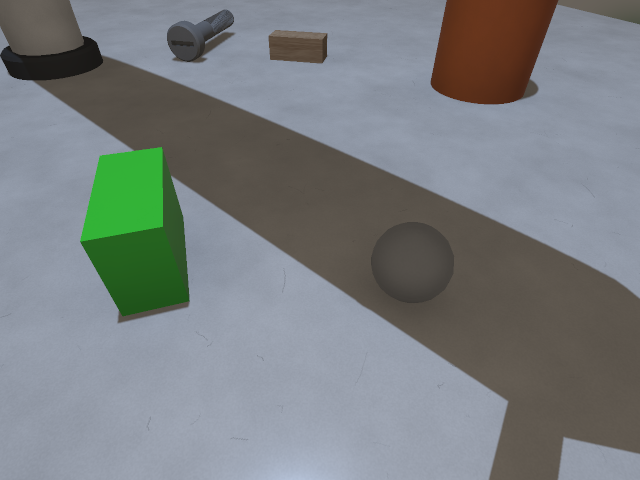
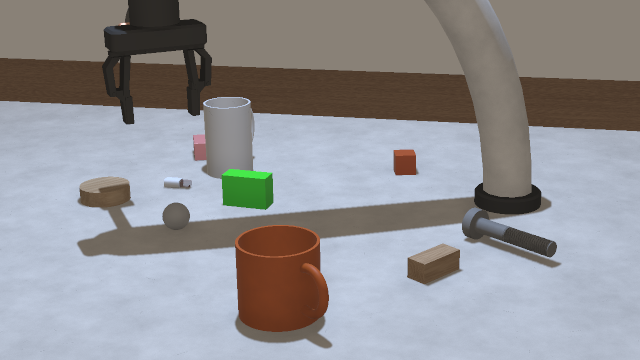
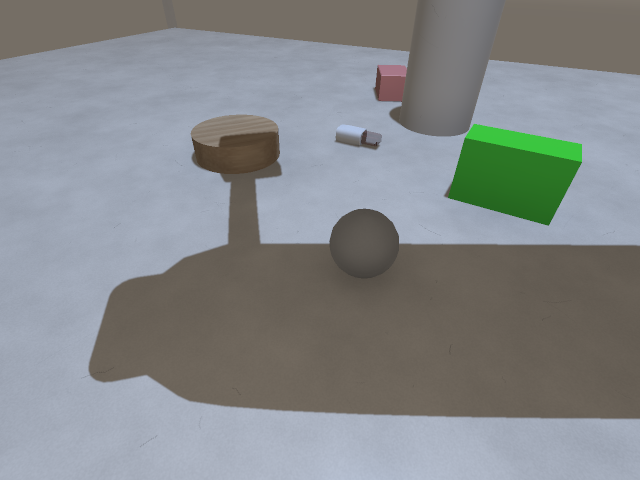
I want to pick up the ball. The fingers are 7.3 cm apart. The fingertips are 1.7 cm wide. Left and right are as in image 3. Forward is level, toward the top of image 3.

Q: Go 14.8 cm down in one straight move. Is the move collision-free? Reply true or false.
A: true
